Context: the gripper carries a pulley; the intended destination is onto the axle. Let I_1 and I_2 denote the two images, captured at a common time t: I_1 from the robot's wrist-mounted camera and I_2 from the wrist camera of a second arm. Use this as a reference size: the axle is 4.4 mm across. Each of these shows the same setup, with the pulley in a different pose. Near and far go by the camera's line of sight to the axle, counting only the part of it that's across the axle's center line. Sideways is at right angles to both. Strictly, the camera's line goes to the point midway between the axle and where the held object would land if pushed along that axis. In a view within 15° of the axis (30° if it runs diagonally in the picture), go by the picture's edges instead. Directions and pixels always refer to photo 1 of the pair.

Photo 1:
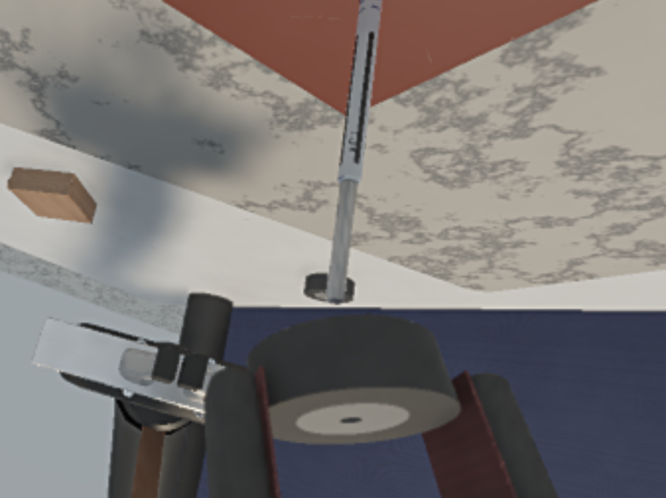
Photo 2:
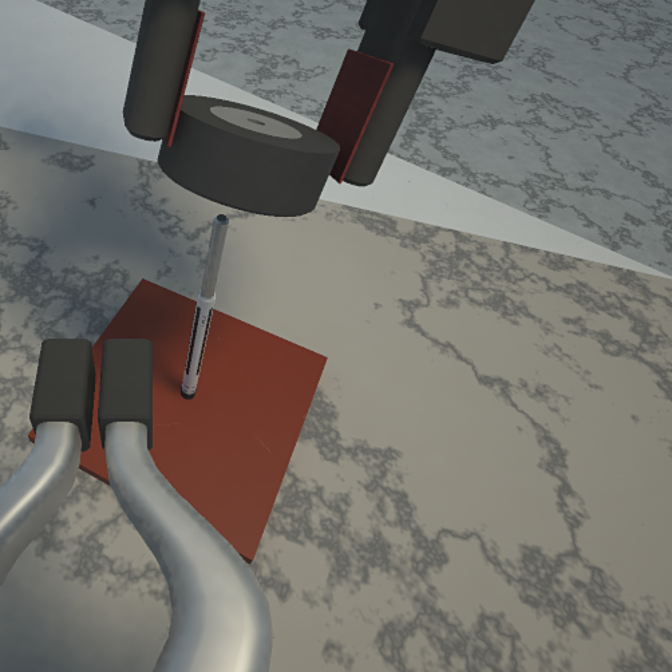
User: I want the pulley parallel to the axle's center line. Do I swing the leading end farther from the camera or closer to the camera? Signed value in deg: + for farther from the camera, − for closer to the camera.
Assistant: -14

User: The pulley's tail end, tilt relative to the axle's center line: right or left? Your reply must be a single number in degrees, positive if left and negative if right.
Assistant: -17
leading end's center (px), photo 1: (335, 354)

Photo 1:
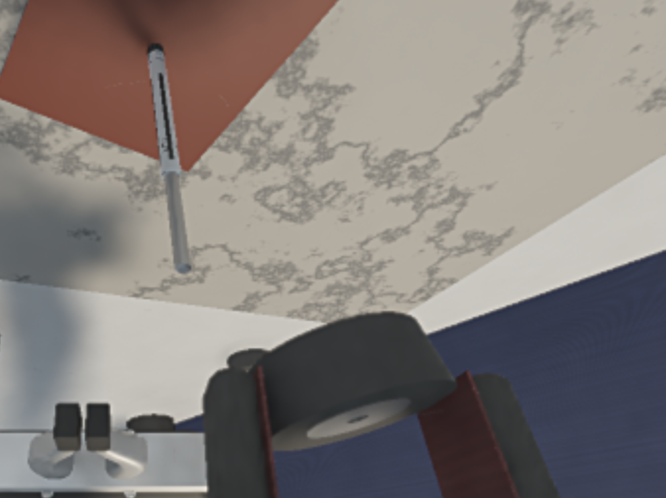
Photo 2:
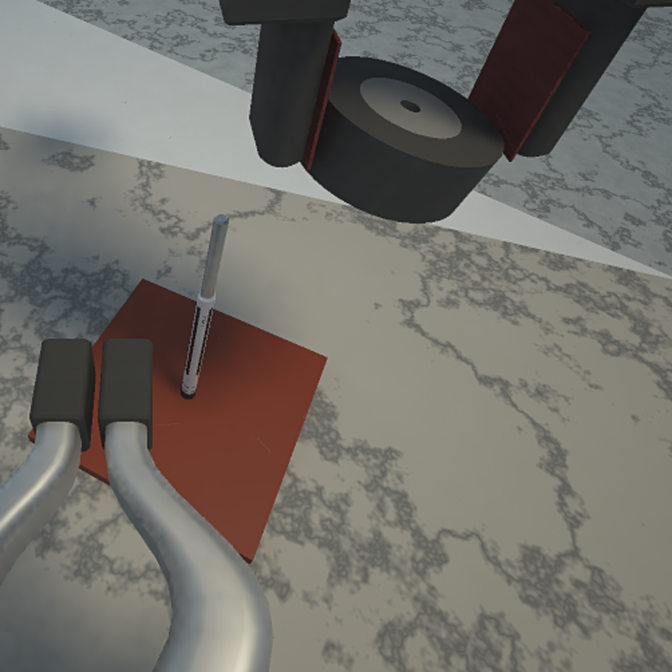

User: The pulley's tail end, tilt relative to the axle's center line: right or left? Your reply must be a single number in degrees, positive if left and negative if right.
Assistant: -9
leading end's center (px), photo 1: (326, 355)

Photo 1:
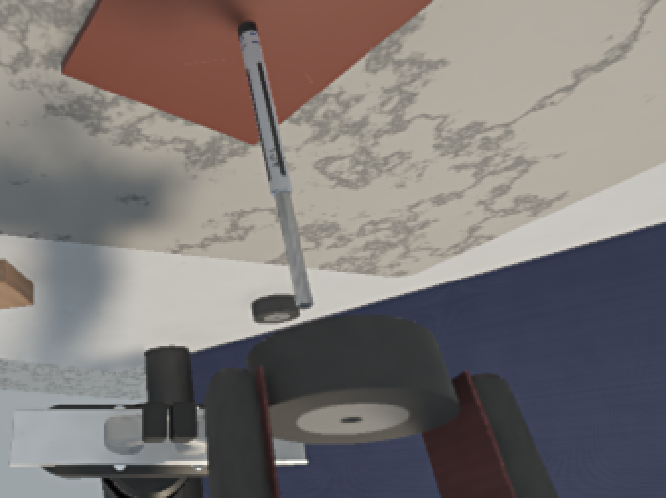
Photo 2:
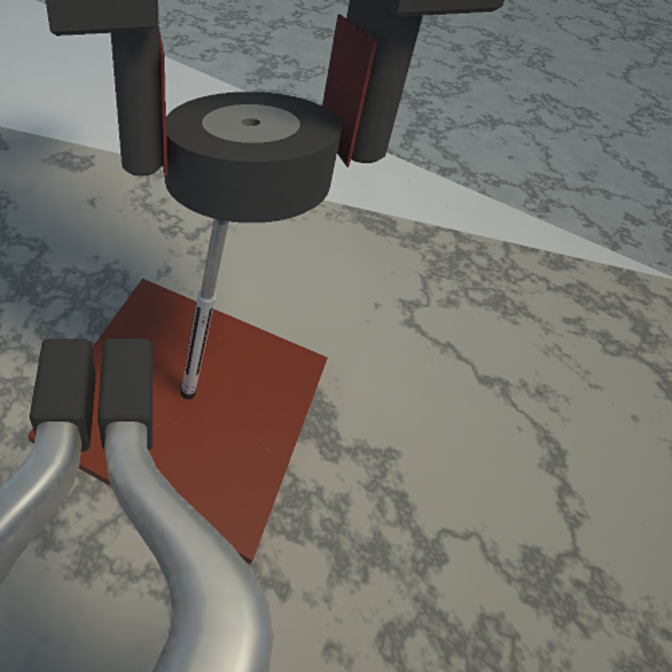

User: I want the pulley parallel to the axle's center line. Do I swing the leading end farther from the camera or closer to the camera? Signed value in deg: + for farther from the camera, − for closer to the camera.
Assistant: -11

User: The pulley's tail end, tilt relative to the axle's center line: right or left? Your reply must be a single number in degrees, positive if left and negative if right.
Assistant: 0
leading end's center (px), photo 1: (335, 354)

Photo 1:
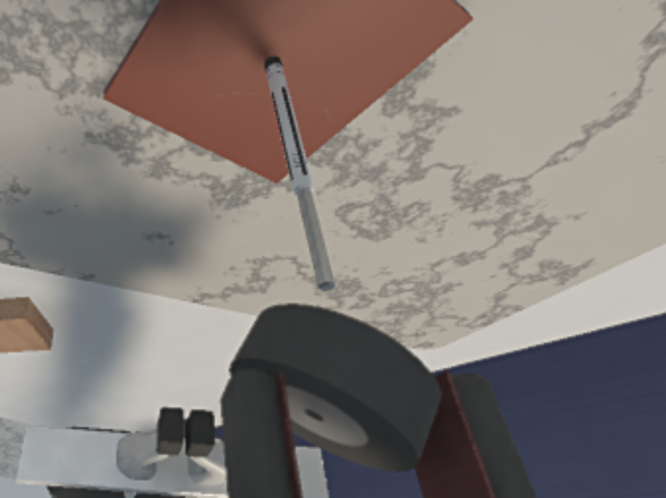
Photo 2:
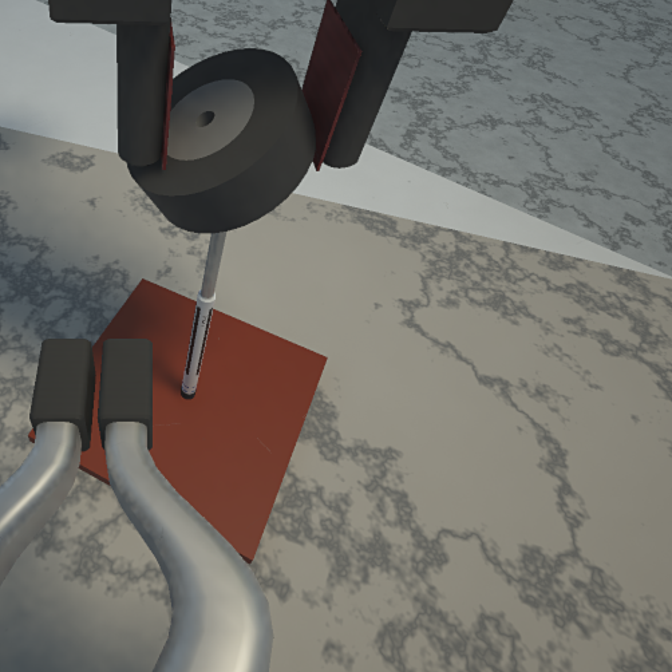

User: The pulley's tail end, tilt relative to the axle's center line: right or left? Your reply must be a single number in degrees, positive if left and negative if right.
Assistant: 32
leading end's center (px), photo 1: (340, 357)

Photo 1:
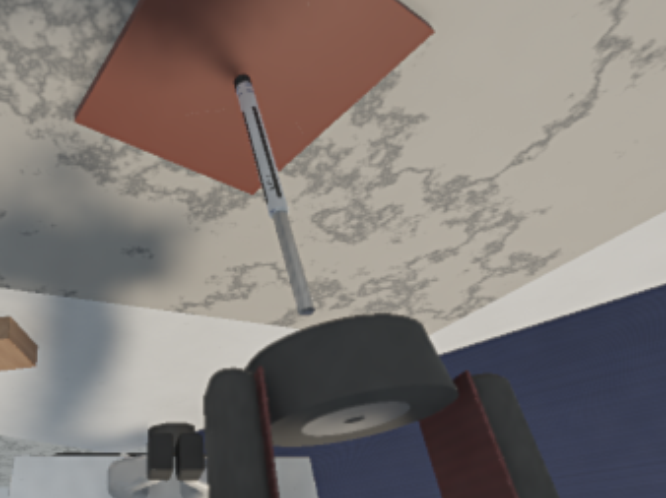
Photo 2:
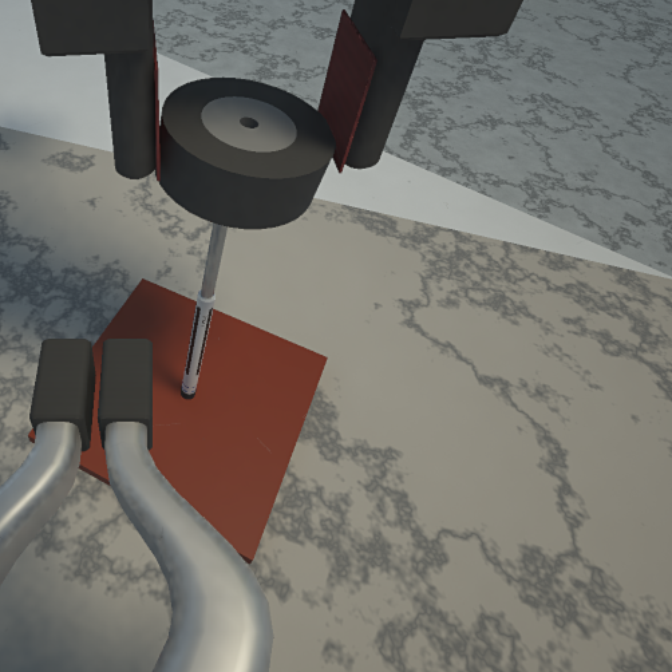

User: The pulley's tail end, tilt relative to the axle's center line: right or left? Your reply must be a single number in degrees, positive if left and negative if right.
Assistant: -4
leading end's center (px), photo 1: (329, 354)
